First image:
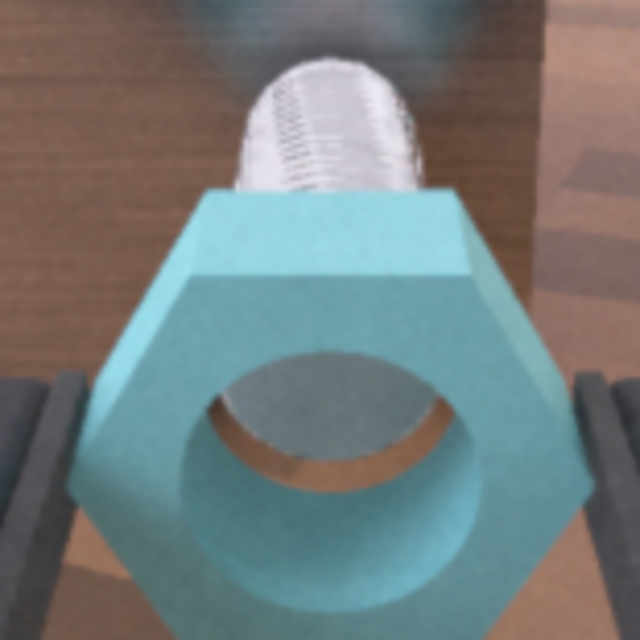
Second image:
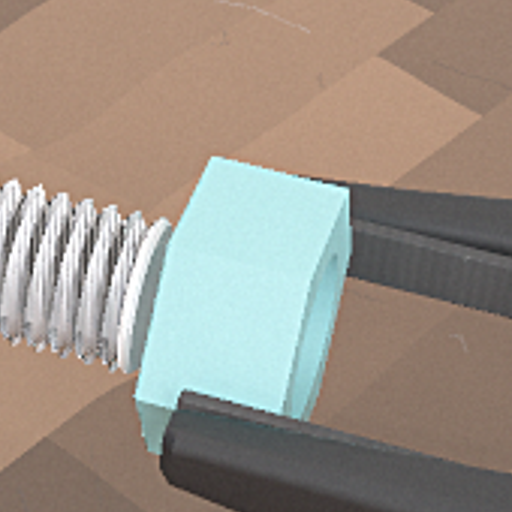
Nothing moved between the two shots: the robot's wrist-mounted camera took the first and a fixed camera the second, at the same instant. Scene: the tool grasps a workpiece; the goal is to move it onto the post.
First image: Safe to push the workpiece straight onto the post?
Yes. It's lined up and straight, so slide it straight on.
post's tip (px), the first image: (330, 362)
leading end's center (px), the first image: (330, 378)
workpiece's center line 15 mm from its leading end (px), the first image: (330, 472)
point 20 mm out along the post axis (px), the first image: (330, 486)
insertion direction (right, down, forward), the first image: [0.00, -0.38, 0.93]
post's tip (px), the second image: (152, 298)
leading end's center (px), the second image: (178, 303)
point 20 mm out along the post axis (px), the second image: (312, 340)
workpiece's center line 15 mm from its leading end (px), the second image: (298, 335)
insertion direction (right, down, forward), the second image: [-0.94, -0.22, 0.27]
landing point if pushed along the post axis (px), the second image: (152, 297)
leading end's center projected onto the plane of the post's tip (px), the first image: (330, 360)
